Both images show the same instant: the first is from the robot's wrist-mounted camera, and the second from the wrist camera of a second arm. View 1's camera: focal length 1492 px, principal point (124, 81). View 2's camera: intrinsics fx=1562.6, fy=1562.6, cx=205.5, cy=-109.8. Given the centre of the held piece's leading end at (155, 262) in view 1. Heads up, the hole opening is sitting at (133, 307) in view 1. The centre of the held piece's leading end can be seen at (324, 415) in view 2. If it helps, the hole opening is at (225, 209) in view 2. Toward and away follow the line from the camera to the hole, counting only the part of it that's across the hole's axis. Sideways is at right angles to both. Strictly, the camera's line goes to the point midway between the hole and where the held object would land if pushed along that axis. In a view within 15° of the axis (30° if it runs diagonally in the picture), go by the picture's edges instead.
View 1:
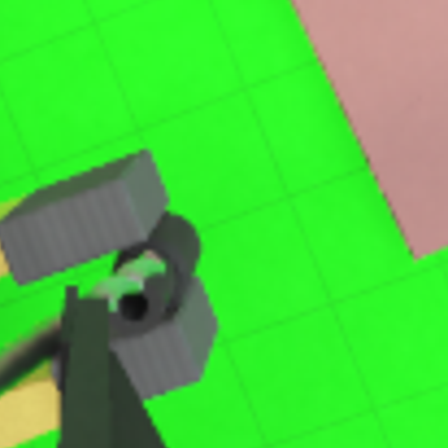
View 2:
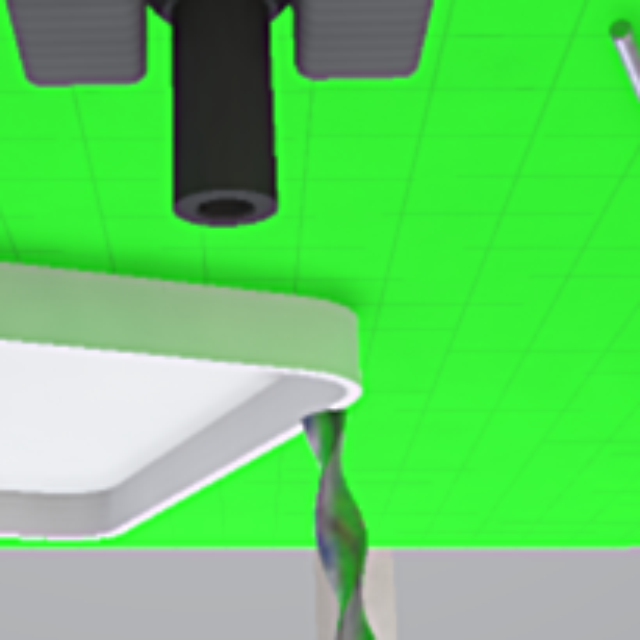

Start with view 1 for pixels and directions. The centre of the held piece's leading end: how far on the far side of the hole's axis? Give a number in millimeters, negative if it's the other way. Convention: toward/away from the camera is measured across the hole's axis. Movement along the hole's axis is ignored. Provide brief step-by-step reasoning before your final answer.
View 1: leading end at (155, 262), hole at (133, 307)
View 2: leading end at (324, 415), hole at (225, 209)
Let g be the gap along the axis, d the offset away from view 1's camera, and s the offset to the right in view 1
s ≈ -0.2 mm
In view 1 it looks -5.1 mm out along the axis: 0.29 g + 0.96 d = -5.1
In view 2 it looks 12.6 mm out along the axis: 0.94 g - 0.26 d + 0.22 s = 12.6
Solving: g = 11.1 mm, d = -8.7 mm
Final answer: -8.7

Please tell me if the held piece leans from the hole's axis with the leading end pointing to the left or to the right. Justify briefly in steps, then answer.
Leading end at (155, 262)
30 mm back along its center line: (49, 337)
If it were straight, that would be at (111, 343)
The difference has a component of 56.8 px to the left
At about 11.76 px/mm, that's 56.8 / 11.76 = 4.8 mm
Its rear end leans asin(4.8 / 30) = 9° that way, so its leading end points to the right
Final answer: right
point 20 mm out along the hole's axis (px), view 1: (105, 358)
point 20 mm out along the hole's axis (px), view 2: (235, 556)
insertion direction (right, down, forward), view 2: [-0.02, -0.85, 0.52]
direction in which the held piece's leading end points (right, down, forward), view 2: [-0.09, -0.75, 0.66]
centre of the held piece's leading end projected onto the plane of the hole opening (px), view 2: (314, 241)
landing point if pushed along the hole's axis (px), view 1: (167, 240)

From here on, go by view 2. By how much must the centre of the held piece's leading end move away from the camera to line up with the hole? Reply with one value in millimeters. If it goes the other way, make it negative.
-6.7

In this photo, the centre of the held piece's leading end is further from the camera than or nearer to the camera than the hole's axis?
further

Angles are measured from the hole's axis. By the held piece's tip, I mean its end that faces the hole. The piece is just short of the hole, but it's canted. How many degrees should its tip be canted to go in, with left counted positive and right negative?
-4°

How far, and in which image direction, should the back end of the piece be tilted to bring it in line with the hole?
4° to the left
